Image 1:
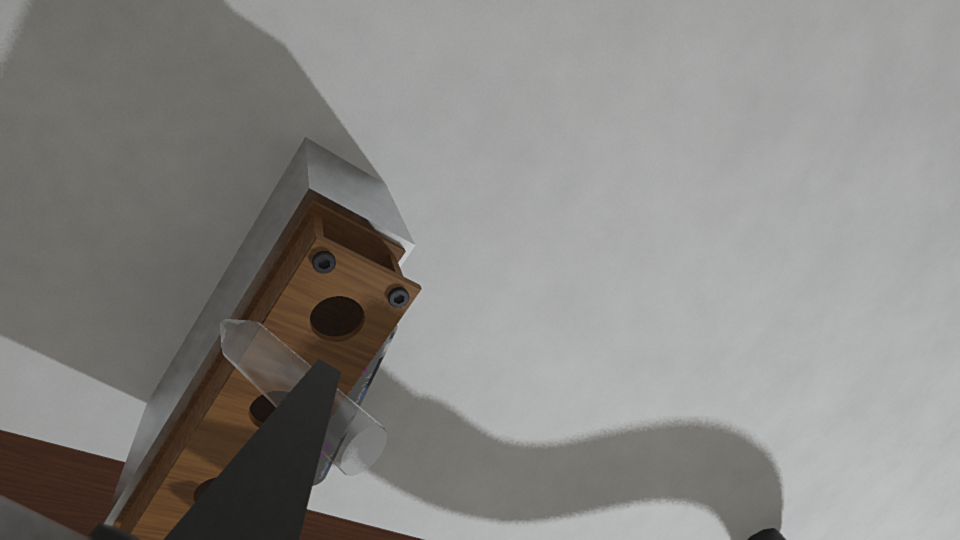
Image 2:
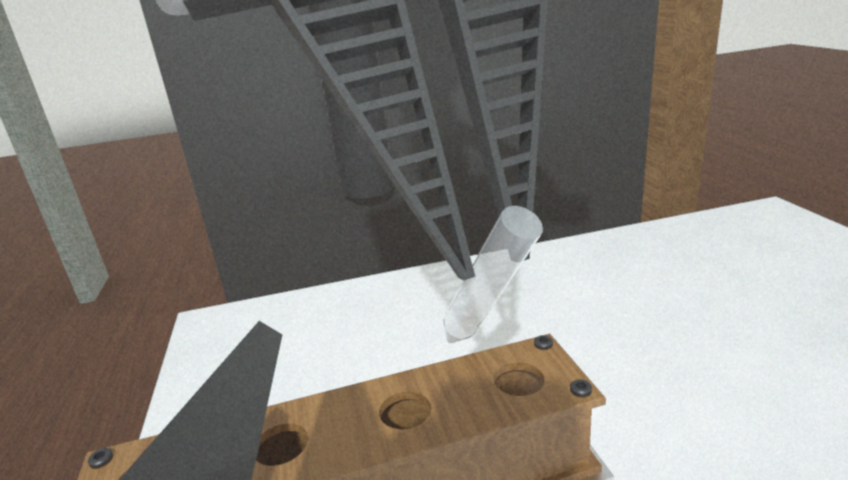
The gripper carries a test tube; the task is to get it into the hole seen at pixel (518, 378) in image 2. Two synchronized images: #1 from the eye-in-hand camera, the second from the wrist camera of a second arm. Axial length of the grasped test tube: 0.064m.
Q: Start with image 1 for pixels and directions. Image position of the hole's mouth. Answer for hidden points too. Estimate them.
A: (337, 319)
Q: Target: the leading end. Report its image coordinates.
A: (225, 323)
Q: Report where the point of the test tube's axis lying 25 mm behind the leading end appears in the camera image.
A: (270, 365)
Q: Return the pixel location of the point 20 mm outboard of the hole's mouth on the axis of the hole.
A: (342, 357)
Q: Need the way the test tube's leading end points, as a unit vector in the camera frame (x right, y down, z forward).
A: [-0.74, -0.37, 0.56]
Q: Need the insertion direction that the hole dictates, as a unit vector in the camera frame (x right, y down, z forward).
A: [-0.30, -0.44, 0.84]
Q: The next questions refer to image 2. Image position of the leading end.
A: (450, 339)
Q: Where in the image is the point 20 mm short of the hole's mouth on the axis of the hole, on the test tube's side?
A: (517, 327)
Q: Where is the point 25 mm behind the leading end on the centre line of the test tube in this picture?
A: (473, 301)
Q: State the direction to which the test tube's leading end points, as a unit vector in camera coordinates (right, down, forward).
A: [-0.28, 0.64, 0.72]
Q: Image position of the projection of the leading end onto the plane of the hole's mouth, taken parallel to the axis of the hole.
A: (450, 342)
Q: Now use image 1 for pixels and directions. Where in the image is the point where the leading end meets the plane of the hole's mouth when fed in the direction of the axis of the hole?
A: (225, 322)
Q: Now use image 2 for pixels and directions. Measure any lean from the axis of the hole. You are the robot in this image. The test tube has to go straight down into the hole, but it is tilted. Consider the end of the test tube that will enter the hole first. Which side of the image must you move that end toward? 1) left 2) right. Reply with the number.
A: 2
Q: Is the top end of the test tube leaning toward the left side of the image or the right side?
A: Right side
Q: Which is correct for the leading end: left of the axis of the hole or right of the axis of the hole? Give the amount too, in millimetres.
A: Left, 23 mm
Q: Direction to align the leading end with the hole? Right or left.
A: Right
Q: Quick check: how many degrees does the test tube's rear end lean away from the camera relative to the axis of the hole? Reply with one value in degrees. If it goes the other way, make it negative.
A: -22
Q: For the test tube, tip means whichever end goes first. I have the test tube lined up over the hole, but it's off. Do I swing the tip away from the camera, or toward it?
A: Toward the camera.
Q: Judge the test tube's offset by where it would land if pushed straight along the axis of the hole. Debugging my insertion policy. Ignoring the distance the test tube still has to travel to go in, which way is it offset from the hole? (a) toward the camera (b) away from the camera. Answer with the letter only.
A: b
